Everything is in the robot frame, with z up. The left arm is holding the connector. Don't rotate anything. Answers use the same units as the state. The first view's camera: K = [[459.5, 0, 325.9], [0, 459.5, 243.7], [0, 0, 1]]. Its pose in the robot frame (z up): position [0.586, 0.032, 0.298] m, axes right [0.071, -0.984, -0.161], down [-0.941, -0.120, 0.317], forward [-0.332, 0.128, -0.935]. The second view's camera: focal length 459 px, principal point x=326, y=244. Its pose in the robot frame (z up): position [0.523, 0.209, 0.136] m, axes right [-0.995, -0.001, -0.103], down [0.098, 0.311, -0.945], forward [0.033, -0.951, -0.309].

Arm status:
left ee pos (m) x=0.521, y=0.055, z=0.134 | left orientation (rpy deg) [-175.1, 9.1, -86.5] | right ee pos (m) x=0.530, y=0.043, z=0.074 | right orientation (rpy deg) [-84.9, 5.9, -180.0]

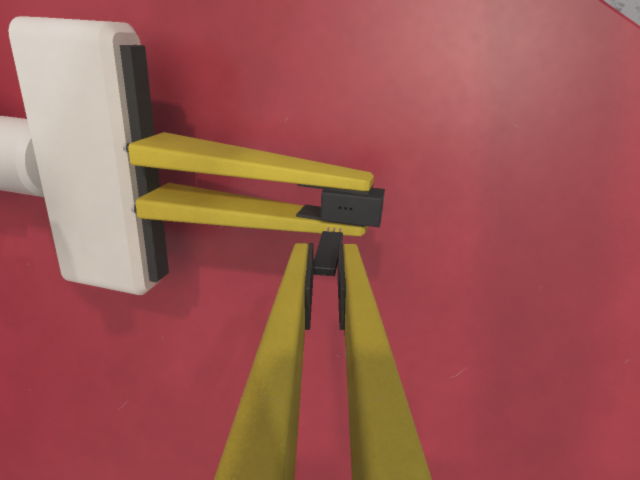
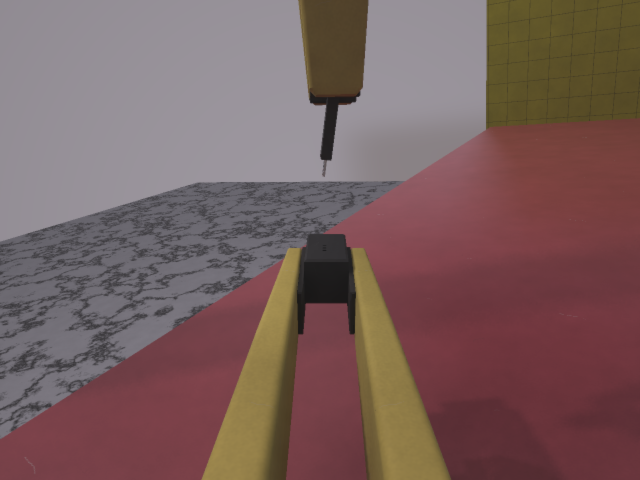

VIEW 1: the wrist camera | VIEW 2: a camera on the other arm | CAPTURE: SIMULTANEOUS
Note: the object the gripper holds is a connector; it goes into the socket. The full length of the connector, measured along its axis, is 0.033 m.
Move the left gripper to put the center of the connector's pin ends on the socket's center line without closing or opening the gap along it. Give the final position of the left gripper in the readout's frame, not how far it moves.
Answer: x=0.521, y=0.054, z=0.134

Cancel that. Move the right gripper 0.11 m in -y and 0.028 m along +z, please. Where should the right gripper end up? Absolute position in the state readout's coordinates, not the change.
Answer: x=0.530, y=-0.067, z=0.102
